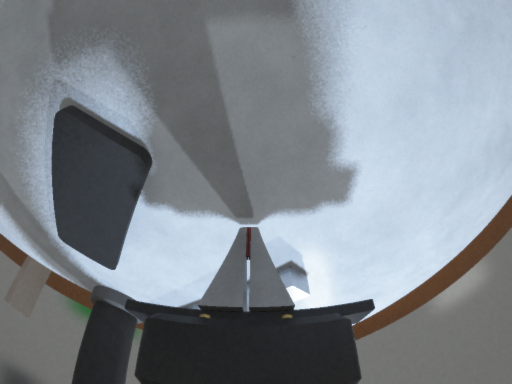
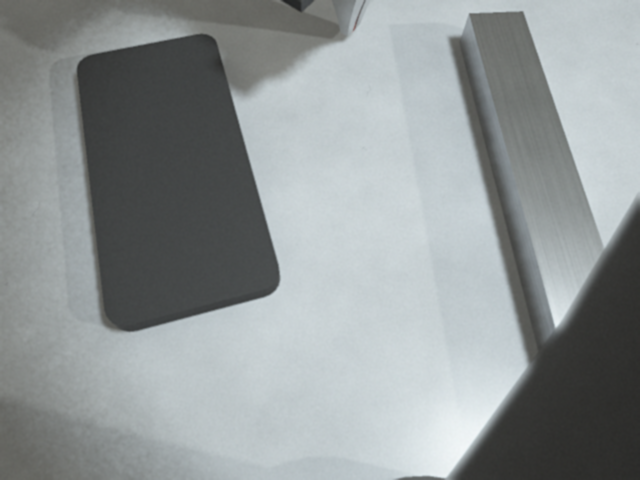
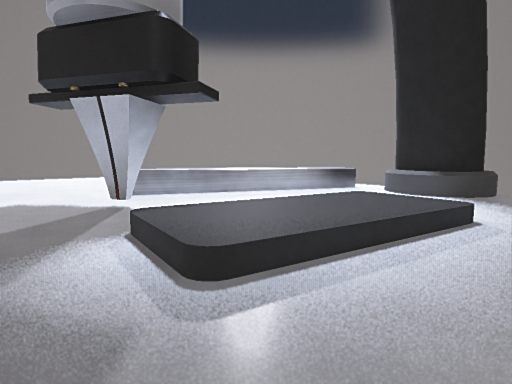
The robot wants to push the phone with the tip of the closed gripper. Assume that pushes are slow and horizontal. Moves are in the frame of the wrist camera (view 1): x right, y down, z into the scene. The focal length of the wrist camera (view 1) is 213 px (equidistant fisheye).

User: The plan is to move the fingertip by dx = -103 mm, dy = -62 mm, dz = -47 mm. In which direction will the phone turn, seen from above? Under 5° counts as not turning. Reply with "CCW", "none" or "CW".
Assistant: CCW
